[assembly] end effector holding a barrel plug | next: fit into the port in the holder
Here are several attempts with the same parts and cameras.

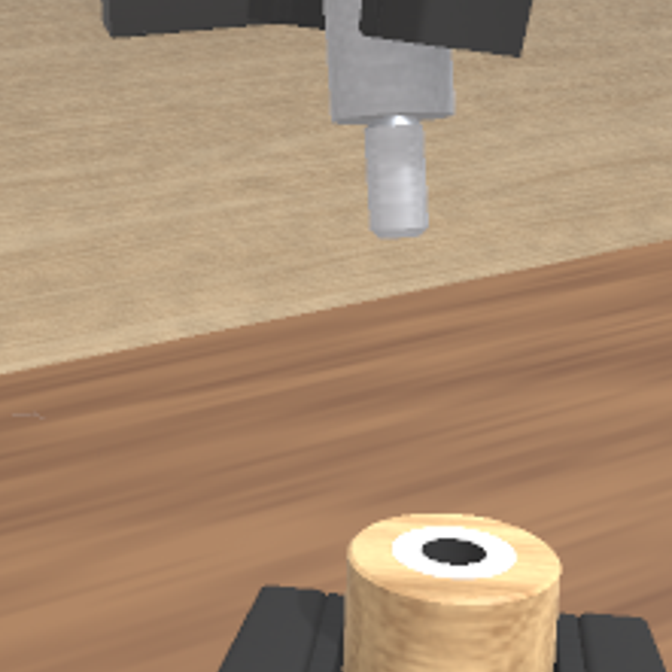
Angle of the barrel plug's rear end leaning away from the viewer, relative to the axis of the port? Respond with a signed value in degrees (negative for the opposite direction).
4
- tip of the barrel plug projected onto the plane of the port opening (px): (385, 539)

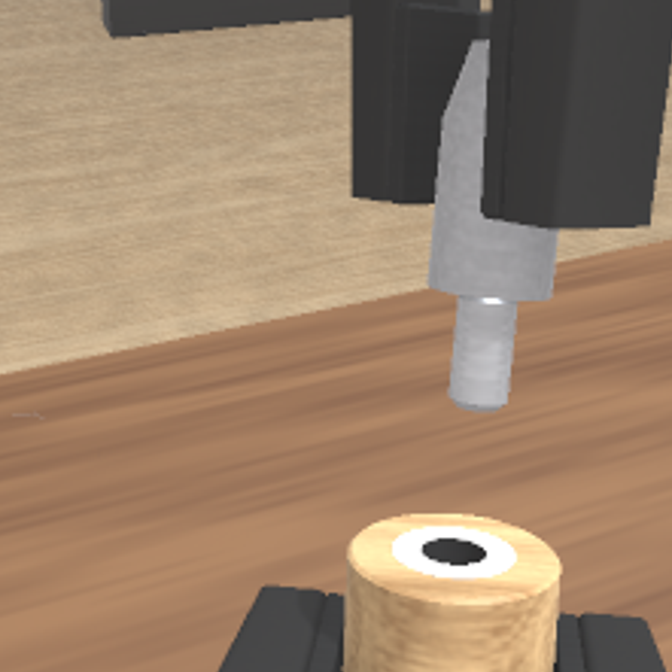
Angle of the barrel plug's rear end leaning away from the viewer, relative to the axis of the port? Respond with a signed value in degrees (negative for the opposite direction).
2
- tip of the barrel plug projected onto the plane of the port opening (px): (468, 550)

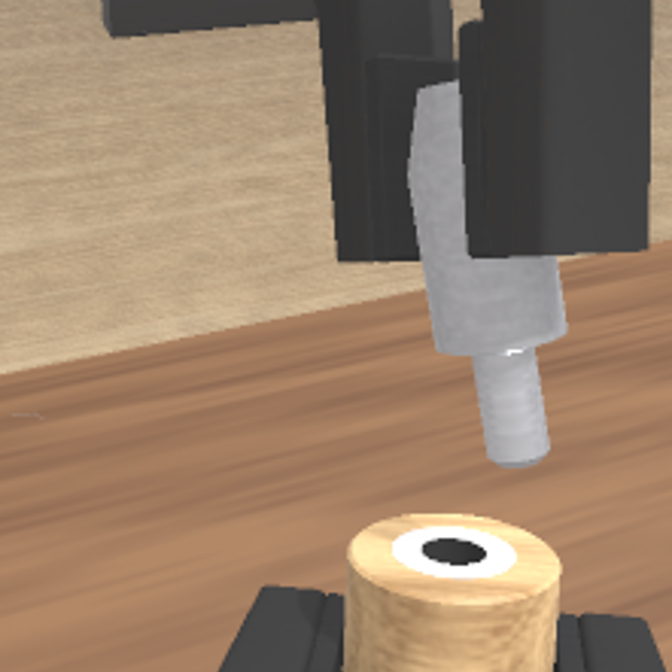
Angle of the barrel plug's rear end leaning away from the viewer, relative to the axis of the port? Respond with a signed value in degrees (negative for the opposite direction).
1
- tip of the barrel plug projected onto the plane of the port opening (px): (512, 580)

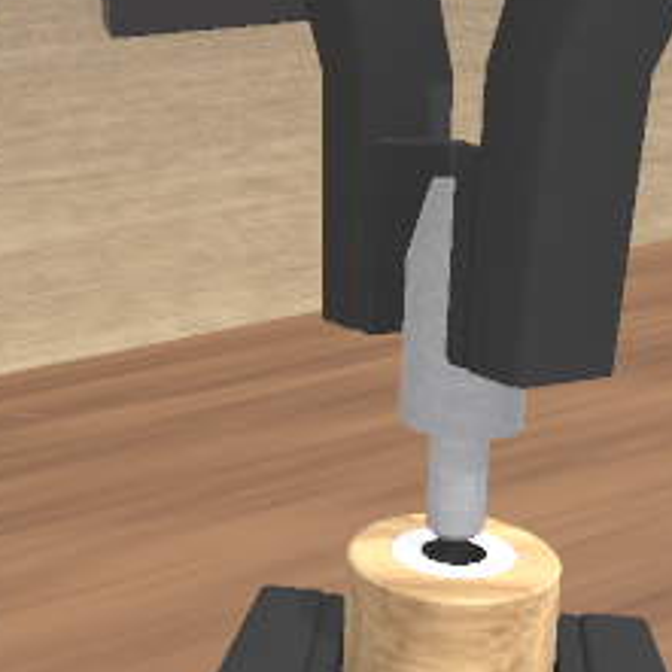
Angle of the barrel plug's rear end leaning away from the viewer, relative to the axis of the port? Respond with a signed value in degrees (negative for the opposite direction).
0
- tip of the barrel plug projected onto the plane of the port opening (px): (453, 551)

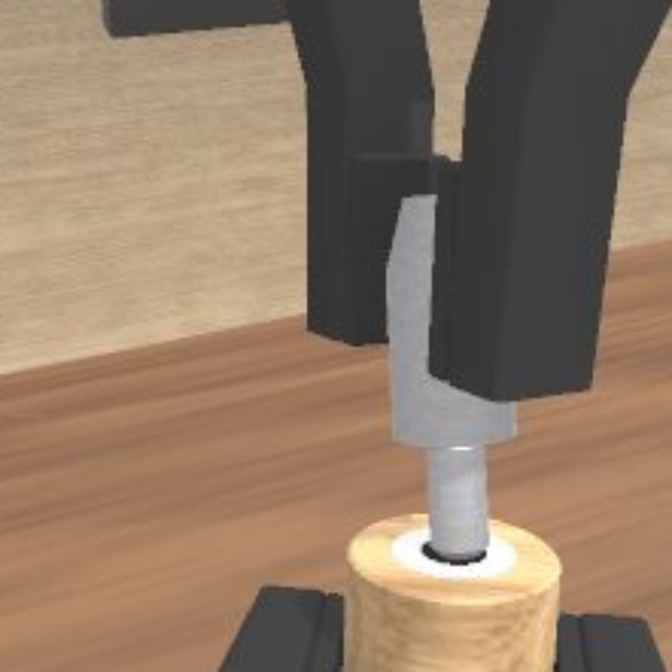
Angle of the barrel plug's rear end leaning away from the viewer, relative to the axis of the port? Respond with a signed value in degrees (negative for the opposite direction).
7
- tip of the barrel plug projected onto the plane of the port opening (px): (459, 557)

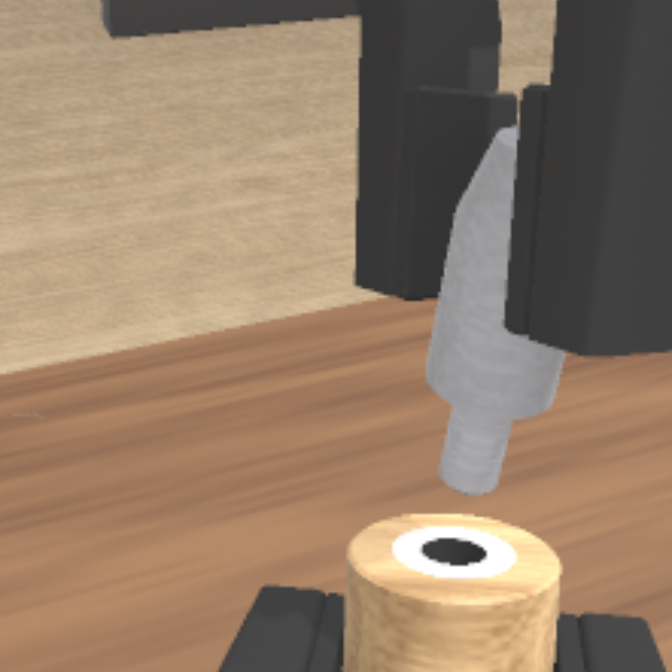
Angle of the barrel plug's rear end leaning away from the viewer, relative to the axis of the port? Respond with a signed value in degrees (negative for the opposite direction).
-17
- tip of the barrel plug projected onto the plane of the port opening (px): (462, 558)

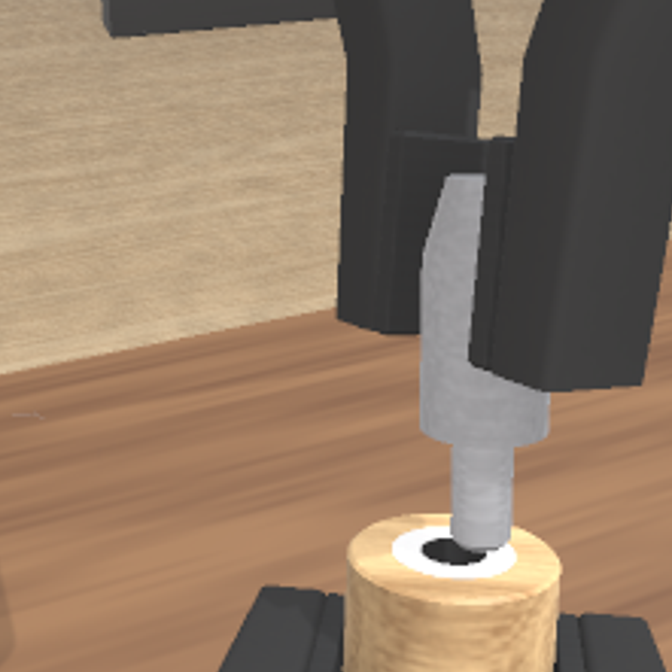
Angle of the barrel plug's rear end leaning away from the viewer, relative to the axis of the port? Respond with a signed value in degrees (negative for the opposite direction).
-1
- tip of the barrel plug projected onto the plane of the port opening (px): (479, 568)

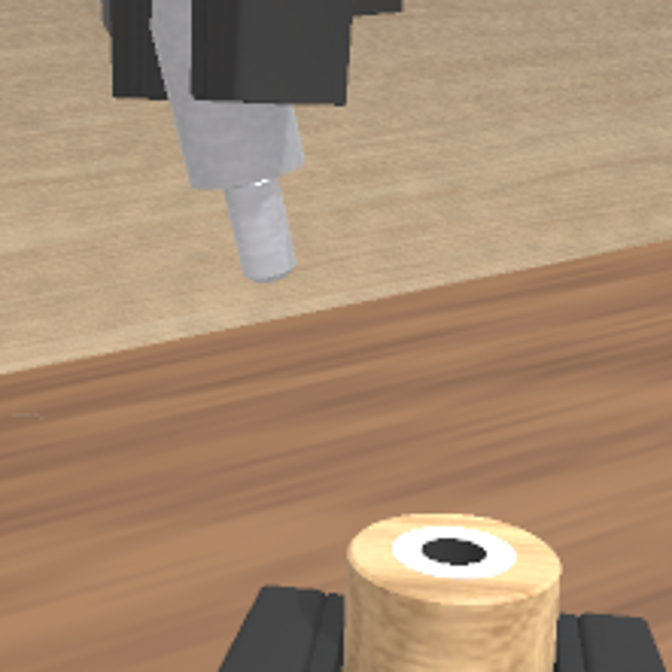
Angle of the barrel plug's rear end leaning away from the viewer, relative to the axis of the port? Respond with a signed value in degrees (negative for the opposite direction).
-11
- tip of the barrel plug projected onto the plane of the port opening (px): (264, 503)
